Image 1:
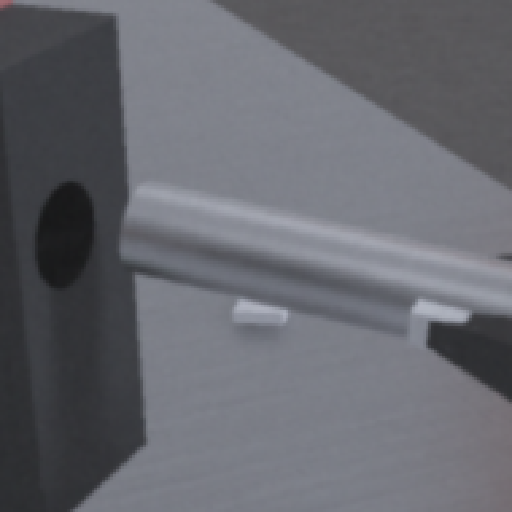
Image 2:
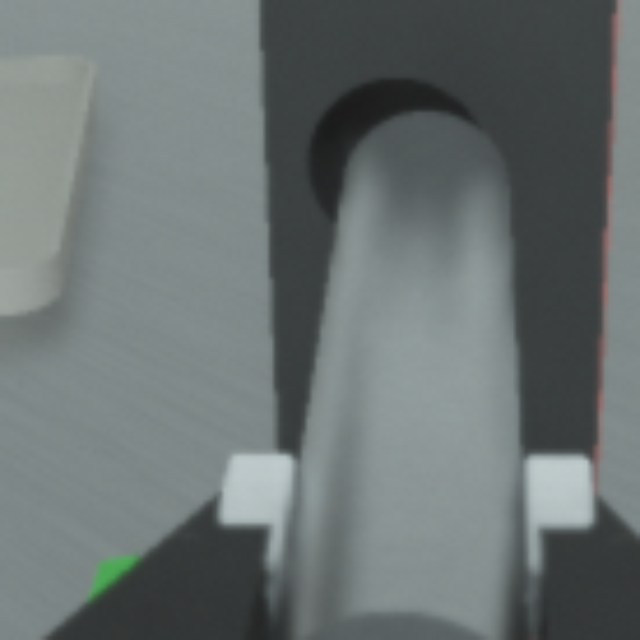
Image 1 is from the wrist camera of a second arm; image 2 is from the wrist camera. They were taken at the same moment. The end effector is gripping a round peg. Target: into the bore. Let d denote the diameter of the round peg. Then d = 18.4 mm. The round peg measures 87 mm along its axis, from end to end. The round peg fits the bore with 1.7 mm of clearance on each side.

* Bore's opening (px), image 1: [65, 235]
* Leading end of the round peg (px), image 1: [141, 226]
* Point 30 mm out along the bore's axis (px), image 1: [198, 259]
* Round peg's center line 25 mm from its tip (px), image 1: [258, 254]
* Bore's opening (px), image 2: [398, 167]
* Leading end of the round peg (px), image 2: [426, 189]
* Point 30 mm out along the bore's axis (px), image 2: [369, 257]
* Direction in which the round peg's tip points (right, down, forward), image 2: [0.02, -0.50, 0.87]
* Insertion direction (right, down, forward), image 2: [0.08, -0.41, 0.91]
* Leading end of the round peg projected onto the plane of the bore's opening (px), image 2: [437, 148]
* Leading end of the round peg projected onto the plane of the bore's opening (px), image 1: [77, 215]
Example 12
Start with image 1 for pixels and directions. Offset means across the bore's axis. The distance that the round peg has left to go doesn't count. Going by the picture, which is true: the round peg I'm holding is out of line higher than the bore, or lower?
higher
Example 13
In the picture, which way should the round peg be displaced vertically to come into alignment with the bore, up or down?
Down
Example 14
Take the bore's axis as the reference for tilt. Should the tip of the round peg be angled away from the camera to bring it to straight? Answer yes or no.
yes
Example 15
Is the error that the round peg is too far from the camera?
Yes
